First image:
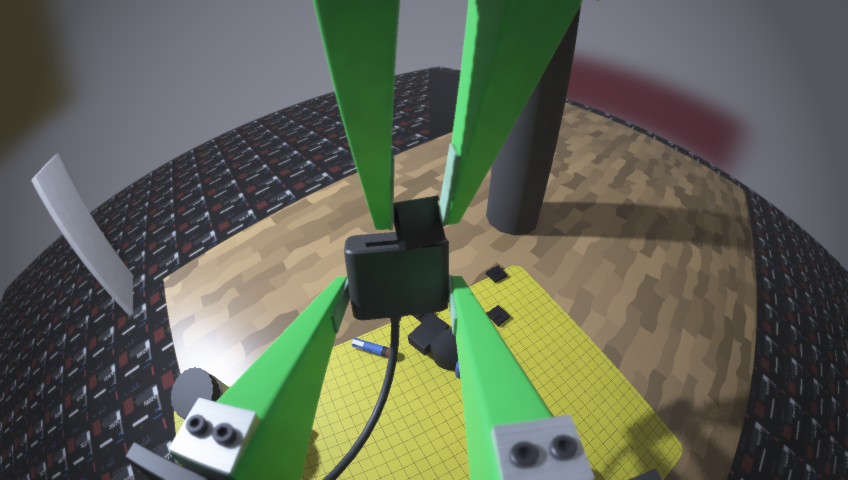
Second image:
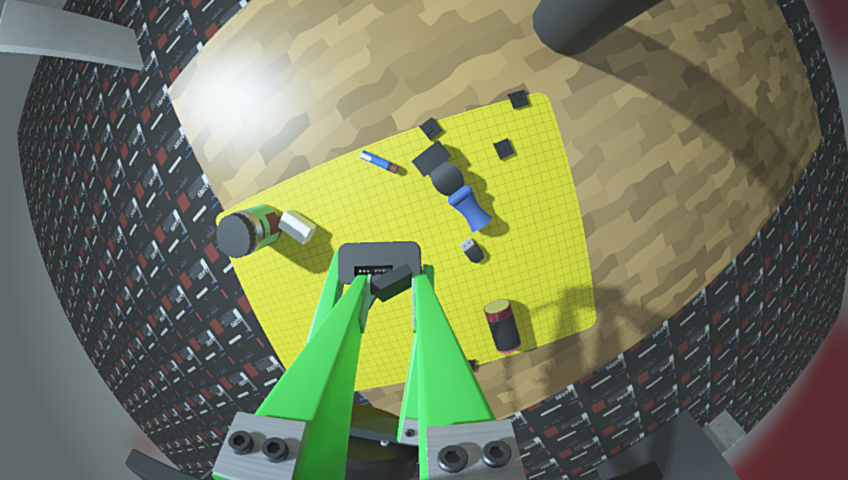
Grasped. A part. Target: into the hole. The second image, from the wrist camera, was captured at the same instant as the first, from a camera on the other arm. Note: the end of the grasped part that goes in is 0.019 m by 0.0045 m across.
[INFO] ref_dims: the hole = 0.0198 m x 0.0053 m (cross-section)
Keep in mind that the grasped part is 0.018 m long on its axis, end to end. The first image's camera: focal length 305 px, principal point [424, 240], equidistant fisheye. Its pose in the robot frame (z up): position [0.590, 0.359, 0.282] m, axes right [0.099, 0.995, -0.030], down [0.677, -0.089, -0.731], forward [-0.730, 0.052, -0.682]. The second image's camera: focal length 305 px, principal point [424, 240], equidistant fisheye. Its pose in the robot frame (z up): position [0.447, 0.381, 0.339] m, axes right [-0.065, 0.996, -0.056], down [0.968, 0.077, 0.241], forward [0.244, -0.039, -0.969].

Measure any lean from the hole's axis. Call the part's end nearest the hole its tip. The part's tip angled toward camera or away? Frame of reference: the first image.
toward

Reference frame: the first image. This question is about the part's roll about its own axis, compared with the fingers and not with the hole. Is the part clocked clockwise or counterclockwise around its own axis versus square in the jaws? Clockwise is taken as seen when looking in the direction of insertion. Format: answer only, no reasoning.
counterclockwise

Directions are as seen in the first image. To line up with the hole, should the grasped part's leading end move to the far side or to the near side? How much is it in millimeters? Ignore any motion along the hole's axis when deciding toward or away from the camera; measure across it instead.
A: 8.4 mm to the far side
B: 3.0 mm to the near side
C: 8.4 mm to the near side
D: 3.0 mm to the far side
A

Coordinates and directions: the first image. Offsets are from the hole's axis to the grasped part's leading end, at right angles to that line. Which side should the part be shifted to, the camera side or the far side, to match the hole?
The far side, 8.4 mm.

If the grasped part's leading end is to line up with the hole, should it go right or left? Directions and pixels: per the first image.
left

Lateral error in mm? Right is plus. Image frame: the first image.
13.2 mm

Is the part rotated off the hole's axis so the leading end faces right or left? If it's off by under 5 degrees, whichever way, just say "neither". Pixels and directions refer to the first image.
right

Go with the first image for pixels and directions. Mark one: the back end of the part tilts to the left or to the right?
left

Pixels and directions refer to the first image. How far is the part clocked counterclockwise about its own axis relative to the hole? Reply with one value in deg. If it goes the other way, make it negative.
+27
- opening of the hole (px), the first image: [390, 242]
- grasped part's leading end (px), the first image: [423, 245]
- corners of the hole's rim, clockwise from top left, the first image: [365, 242], [412, 238], [415, 242], [365, 247]
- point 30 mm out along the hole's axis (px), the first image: [386, 168]
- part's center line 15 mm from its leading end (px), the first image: [415, 207]
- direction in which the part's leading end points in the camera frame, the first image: [0.21, 0.98, 0.07]
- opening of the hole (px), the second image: [373, 270]
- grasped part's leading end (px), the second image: [397, 290]
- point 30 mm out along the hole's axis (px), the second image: [362, 266]
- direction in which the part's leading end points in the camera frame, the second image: [0.13, 0.44, 0.89]
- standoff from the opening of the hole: 1.2 mm
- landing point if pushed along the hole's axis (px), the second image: [397, 290]
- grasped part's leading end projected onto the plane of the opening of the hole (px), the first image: [423, 248]

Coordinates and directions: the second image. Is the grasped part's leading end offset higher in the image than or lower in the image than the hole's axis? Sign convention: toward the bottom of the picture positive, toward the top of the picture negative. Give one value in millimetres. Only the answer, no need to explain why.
+9.6
